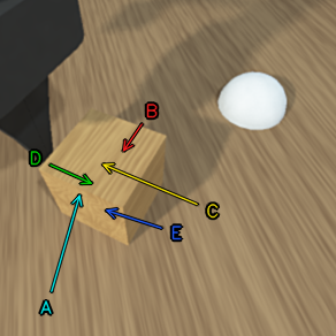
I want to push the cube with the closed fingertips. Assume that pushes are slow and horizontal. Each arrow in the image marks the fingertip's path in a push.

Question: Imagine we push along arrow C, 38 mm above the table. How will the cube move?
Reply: It slides along with almost no turn.
